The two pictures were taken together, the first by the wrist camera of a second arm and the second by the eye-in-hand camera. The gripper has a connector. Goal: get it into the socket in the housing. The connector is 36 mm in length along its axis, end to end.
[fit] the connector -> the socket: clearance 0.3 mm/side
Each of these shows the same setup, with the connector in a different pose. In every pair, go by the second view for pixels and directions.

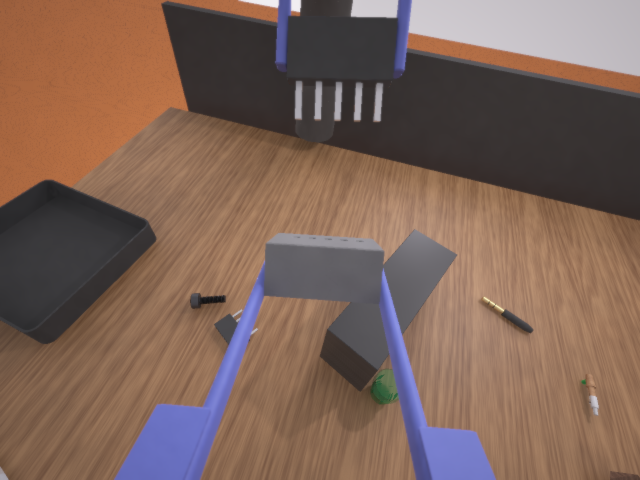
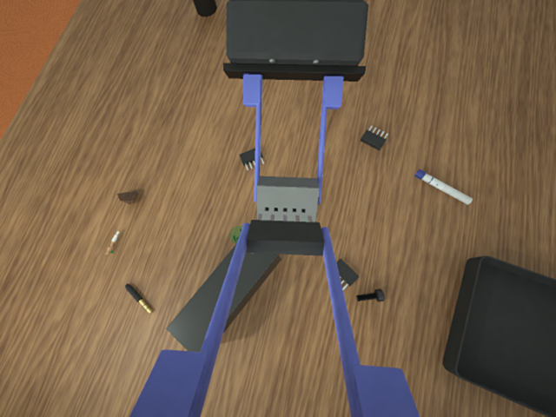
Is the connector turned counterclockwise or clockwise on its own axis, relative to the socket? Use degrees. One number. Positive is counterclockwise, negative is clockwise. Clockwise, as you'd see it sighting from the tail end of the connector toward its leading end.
0
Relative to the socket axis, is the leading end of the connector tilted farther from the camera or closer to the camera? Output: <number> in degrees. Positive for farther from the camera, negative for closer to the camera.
0
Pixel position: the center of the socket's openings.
(285,210)

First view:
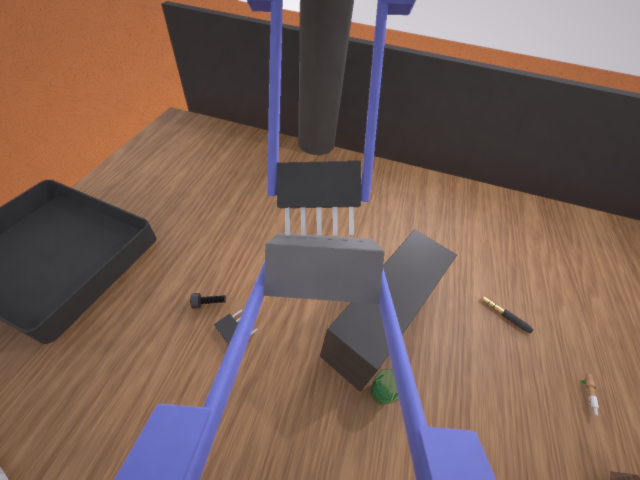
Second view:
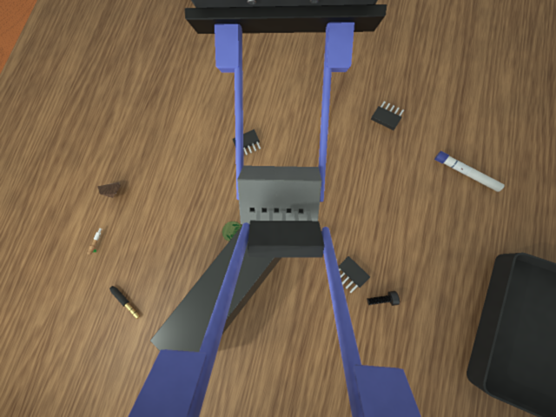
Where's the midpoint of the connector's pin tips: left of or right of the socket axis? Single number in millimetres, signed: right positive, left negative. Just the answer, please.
4.5
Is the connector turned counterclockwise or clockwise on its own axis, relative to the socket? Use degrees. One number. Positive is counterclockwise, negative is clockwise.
-1
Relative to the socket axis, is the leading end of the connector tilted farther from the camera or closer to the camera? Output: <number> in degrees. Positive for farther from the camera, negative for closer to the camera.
-6
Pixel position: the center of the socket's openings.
(276,210)

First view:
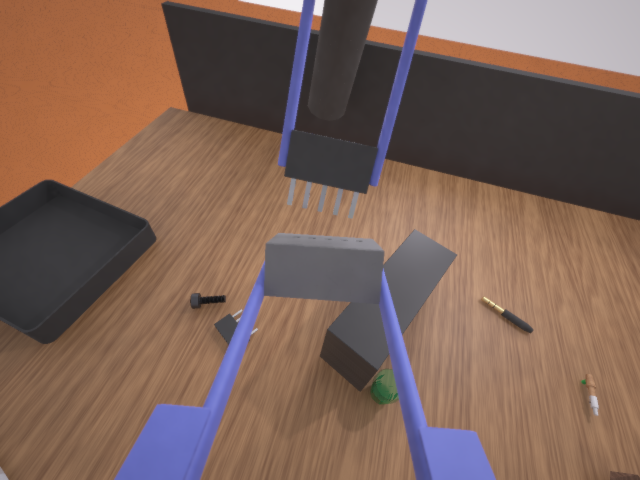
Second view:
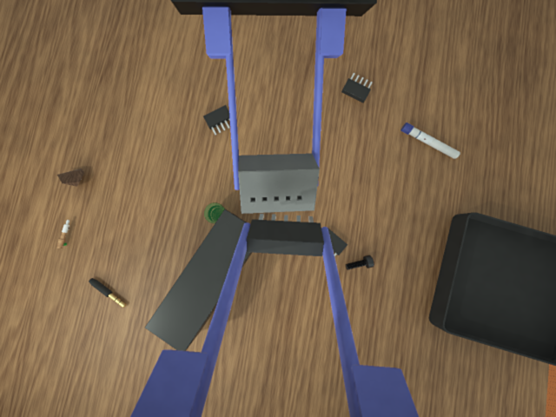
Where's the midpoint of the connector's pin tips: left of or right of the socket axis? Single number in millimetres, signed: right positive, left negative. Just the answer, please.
4.1
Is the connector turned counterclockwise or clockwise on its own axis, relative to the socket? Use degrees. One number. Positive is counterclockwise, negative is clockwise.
-1
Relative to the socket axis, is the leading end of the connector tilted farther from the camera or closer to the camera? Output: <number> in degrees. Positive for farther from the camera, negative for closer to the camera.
11
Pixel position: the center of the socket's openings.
(276,198)

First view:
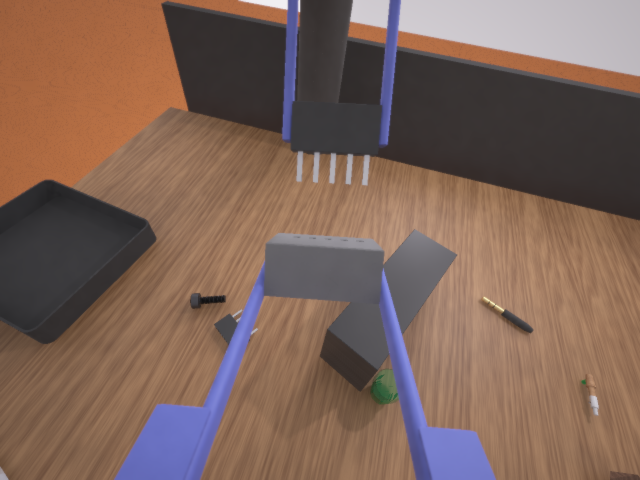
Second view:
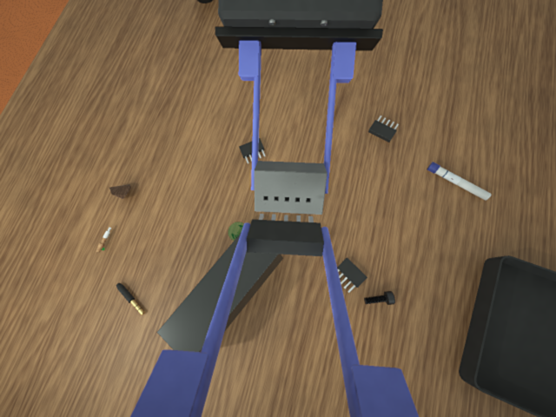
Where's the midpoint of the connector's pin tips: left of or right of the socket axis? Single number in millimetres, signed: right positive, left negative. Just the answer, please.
0.0
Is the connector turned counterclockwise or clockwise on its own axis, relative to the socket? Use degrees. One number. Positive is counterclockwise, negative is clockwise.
0
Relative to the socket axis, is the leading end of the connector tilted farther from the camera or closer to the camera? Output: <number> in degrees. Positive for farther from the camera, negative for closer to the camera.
0
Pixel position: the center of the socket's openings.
(287,199)

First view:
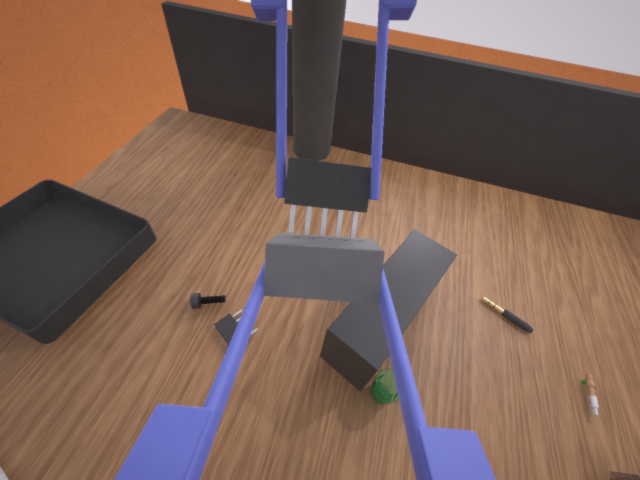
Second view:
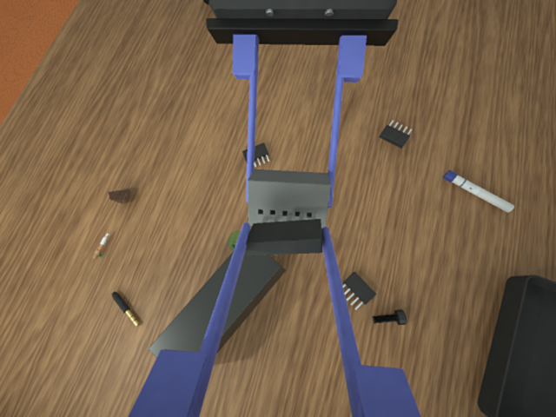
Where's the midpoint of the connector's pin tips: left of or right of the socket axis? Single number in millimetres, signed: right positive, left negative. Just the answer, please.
3.3
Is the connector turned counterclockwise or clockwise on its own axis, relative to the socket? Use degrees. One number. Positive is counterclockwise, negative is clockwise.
11
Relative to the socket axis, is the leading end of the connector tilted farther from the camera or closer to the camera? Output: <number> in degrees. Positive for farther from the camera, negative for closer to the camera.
-2
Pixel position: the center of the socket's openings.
(284,213)
